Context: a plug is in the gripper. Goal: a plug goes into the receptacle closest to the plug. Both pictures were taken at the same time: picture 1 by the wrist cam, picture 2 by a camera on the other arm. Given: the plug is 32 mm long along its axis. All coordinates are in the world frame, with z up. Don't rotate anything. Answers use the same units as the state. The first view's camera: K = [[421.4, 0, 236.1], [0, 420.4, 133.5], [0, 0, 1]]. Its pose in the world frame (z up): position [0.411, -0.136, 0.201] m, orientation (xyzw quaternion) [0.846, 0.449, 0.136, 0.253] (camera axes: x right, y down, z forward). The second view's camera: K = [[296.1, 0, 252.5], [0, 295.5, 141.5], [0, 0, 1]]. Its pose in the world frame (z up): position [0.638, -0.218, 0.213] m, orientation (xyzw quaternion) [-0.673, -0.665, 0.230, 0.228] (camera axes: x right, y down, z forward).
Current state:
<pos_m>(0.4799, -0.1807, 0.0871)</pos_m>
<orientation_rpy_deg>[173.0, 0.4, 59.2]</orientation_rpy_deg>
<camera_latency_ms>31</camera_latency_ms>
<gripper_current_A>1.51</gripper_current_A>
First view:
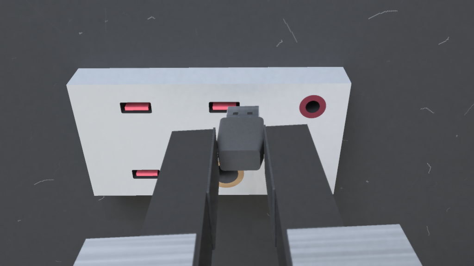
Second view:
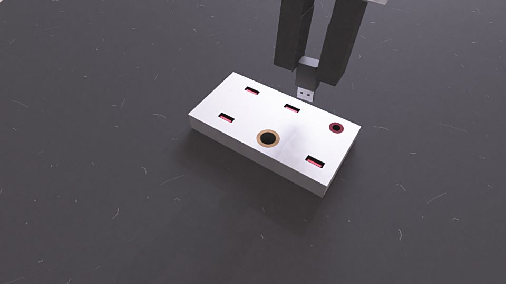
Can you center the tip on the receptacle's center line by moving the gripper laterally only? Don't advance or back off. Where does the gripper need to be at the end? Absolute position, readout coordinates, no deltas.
(0.4795, -0.1897, 0.0871)
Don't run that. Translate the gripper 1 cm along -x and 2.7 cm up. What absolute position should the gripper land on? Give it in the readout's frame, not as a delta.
(0.4699, -0.1807, 0.1141)
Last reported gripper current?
1.51 A
